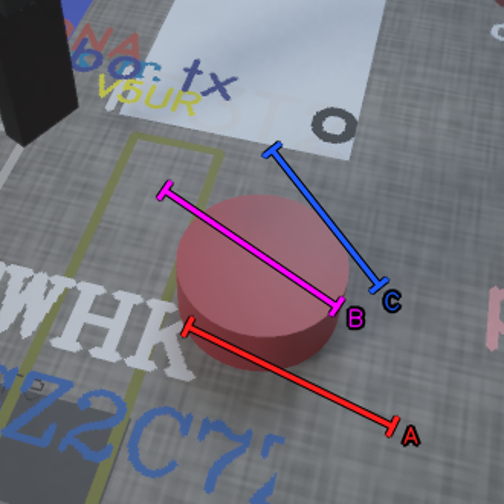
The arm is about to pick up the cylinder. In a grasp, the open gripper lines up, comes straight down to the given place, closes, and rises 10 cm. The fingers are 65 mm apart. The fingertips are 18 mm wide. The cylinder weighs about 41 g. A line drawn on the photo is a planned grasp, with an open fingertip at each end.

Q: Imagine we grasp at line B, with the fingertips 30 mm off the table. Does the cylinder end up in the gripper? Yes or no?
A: No
